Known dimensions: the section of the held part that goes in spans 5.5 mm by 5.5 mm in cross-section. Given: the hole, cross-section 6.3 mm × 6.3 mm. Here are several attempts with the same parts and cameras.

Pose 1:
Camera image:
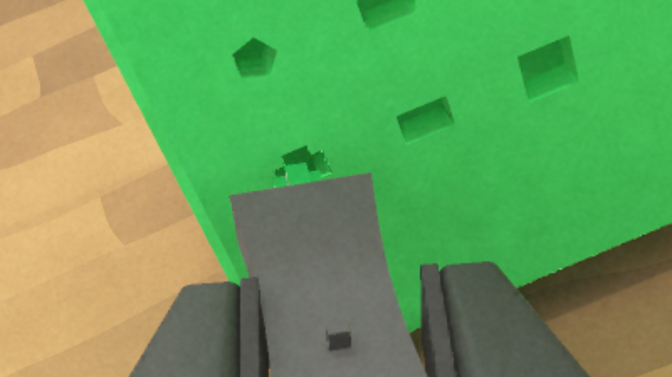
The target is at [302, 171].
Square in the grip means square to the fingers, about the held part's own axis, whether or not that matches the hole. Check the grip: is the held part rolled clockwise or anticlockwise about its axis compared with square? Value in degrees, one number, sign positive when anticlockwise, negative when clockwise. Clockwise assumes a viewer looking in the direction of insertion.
1
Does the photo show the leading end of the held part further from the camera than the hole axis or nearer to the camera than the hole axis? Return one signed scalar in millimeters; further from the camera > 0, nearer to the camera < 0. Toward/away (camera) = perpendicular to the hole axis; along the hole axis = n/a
-2.2
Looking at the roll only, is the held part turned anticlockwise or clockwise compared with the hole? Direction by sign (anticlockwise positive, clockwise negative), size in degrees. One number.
-13
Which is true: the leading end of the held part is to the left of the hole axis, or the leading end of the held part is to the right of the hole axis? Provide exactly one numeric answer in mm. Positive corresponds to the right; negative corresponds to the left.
-1.0
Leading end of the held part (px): [297, 181]

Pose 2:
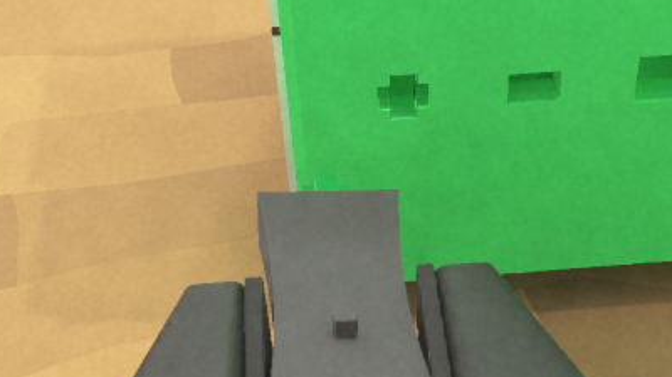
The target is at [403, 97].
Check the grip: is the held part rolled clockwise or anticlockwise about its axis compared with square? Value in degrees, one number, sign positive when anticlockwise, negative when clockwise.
-5
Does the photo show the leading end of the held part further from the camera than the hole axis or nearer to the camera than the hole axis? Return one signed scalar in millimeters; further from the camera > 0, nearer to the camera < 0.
4.1
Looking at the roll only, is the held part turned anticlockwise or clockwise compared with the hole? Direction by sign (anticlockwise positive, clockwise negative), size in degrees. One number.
-5
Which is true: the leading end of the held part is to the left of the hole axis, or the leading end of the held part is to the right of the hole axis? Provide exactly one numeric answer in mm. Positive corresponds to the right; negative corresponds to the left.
-10.8
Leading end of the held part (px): [325, 193]

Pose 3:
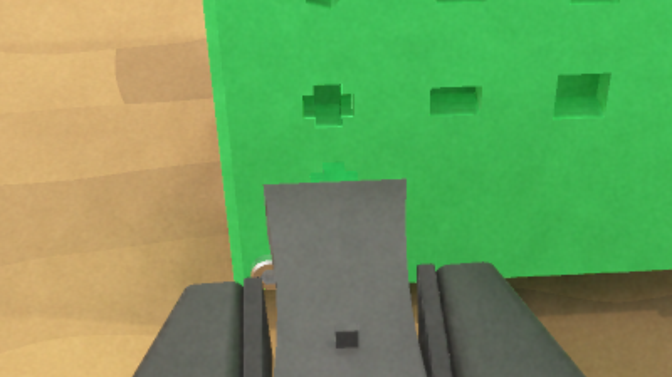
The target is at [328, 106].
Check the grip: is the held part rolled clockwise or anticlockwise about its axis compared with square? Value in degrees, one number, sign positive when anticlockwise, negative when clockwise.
-2
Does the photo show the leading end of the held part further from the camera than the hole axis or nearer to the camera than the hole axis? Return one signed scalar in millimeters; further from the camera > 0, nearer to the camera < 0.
0.0
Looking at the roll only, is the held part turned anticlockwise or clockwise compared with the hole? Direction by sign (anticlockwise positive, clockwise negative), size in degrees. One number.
0
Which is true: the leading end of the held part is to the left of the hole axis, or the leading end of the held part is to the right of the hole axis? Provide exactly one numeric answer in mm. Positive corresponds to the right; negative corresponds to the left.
0.0
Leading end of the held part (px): [333, 179]

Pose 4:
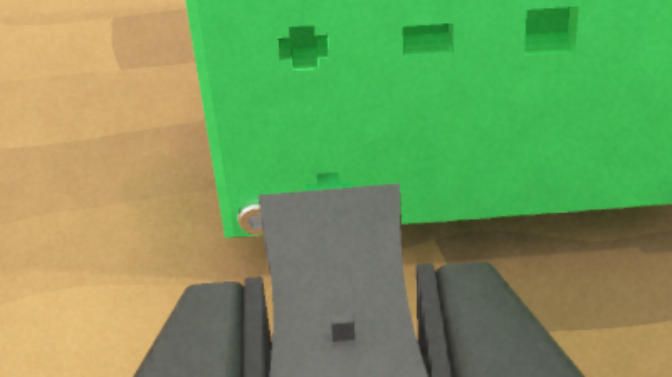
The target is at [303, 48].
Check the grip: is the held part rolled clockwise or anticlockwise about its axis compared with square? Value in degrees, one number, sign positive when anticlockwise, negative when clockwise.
0
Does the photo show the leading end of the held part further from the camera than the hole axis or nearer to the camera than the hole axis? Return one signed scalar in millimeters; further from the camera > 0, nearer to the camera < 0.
4.3
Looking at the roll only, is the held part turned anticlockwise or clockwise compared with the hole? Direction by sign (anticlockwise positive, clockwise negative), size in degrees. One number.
0
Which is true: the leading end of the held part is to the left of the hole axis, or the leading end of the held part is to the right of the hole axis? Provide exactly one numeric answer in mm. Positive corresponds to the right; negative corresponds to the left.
1.9
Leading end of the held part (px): [329, 191]

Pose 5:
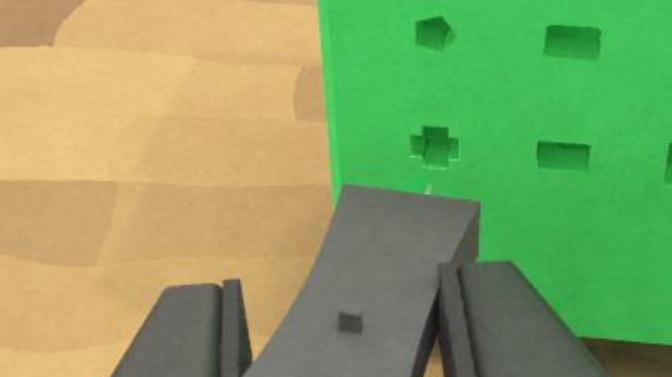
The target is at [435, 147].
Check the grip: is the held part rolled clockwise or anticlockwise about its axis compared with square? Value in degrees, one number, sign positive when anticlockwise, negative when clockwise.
-2
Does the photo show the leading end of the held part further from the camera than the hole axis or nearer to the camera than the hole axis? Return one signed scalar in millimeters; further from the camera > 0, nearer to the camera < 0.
-2.2
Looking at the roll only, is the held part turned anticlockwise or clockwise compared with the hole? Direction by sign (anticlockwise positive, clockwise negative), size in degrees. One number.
0
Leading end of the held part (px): [421, 196]

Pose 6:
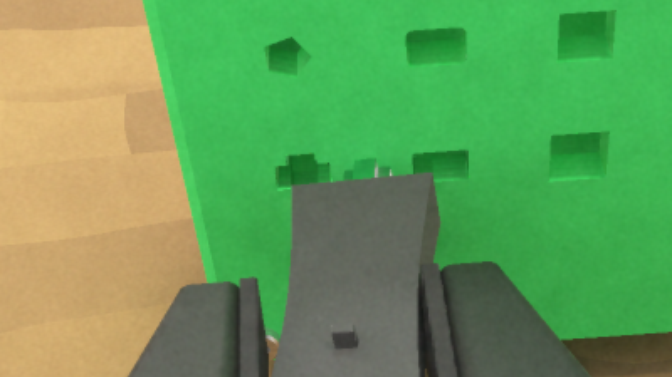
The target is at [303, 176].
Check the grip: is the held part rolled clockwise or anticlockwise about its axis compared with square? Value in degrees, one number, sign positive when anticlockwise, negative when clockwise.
7
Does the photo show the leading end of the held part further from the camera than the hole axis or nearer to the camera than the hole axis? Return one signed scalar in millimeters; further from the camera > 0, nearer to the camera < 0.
-0.2
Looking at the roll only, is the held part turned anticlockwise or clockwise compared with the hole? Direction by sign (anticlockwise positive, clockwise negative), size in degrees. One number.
6
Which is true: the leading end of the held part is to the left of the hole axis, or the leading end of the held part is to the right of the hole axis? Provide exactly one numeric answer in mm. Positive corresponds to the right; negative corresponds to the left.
7.8
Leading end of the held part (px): [369, 176]

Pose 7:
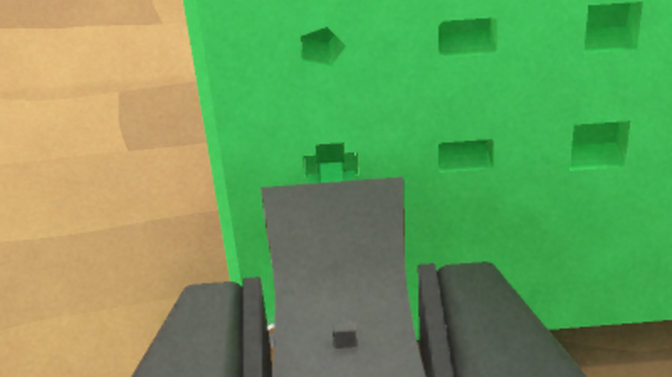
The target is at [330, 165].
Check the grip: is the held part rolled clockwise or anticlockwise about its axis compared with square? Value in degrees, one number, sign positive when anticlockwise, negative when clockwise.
0
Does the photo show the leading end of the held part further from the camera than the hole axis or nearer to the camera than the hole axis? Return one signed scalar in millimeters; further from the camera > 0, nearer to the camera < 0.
0.0
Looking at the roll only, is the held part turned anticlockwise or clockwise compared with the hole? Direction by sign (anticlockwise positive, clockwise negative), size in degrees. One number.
0
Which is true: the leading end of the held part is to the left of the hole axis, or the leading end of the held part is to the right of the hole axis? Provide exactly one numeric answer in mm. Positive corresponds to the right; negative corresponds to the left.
0.0
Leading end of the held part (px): [332, 180]

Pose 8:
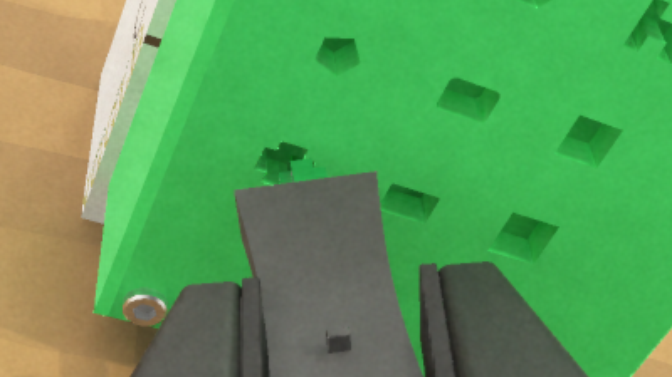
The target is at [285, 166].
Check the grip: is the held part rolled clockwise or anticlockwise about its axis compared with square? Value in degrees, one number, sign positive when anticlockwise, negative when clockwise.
0
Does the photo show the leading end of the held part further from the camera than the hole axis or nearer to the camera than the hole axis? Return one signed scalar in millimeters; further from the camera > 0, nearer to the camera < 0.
-0.1
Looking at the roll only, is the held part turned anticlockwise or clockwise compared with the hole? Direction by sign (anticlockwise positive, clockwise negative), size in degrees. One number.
26
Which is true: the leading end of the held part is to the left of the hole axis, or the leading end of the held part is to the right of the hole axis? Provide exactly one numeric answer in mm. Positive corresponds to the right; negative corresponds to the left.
2.0
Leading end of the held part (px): [302, 177]
